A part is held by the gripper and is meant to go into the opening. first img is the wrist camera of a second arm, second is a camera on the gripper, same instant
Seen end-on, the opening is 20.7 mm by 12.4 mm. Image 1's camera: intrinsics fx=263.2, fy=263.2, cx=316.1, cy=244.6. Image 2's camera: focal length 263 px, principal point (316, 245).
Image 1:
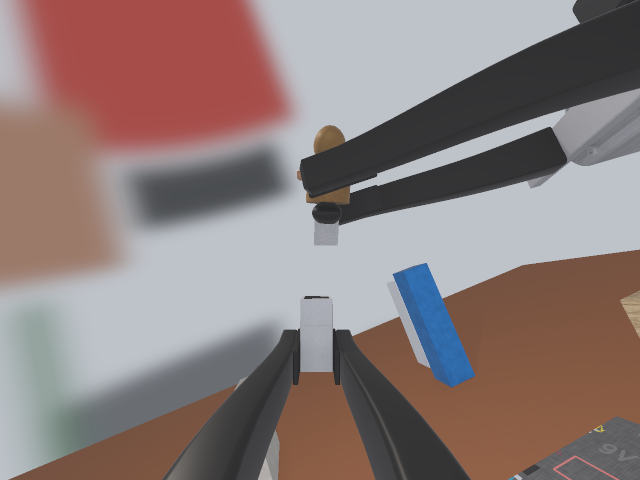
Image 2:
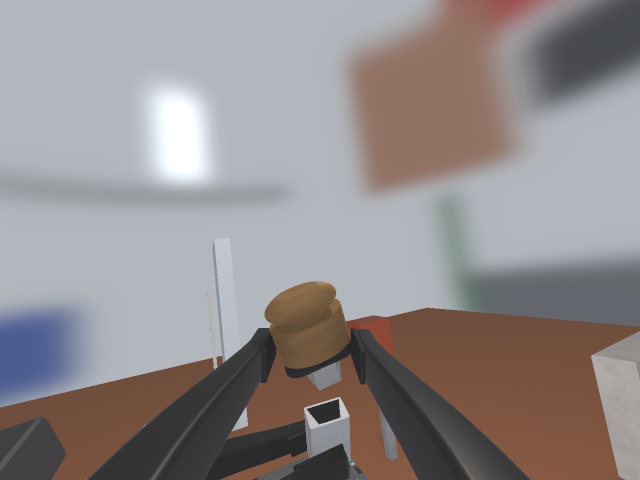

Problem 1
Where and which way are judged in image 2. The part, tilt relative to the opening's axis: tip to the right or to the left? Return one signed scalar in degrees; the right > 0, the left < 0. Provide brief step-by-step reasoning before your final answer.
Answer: Tip at (327, 377)
50 mm back along its center line: (300, 300)
If it were straight, that would be at (322, 291)
The difference has a component of 22.6 px to the left
At about 2.06 px/mm, that's 22.6 / 2.06 = 11.0 mm
Its rear end leans asin(11.0 / 50) = 13° that way, so its tip points to the right
Final answer: 13
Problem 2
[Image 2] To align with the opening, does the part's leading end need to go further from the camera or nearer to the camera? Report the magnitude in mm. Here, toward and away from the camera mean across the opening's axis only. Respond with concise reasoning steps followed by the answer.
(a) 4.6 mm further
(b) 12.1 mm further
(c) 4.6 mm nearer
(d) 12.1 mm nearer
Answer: Image 2: tip at (327, 377), opening at (326, 412)
Image 1: tip at (326, 243), opening at (316, 297)
Let g be the gap along the axis, d the offset away from image 2's camera, and s the offset to the right in image 2
s ≈ 1.5 mm
In image 2 it looks 15.6 mm out along the axis: 0.69 g + 0.72 d = 15.6
In image 1 it looks 27.4 mm out along the axis: 1.0 g + 0.02 d + 0.07 s = 27.4
Solving: g = 27.4 mm, d = -4.6 mm
Final answer: a
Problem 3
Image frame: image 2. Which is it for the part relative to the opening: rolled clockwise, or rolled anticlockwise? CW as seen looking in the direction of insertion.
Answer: clockwise
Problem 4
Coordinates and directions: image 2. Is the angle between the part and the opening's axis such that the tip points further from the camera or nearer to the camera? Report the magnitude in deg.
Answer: 6 deg further
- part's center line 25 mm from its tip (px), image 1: (328, 194)
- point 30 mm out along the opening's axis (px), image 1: (316, 238)
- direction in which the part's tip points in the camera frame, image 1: [-0.03, 0.99, 0.12]
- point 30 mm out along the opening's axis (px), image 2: (323, 367)
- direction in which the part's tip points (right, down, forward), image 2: [0.27, 0.90, 0.33]
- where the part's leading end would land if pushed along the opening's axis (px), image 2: (329, 419)
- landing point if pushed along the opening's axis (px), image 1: (326, 297)
